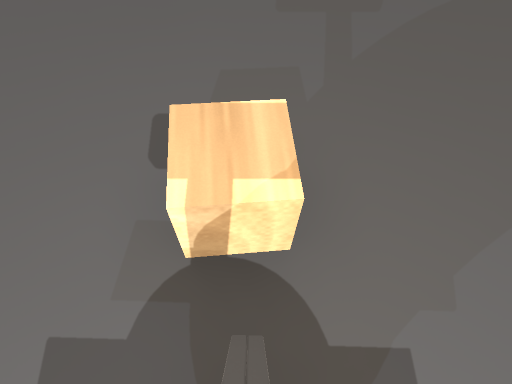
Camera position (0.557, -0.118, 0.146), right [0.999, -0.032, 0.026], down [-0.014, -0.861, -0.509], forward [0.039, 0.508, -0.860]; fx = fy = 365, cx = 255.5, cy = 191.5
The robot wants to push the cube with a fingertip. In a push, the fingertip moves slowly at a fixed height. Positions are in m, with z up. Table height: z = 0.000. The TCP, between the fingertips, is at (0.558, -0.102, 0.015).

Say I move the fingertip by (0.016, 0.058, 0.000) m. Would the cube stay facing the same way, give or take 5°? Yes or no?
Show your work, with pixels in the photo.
The push goes from (246, 352) to (283, 199).
In the photo, it goes mostly up.
The center of mass is at (233, 181). Projected to the push's height, it's at (234, 190).
The push's line passes right of the center of mass.
Pushing up, right of the center of mass, turns it counterclockwise.
Answer: No

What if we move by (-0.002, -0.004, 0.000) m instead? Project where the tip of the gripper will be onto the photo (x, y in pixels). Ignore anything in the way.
(239, 365)

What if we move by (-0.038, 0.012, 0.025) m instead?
(111, 301)
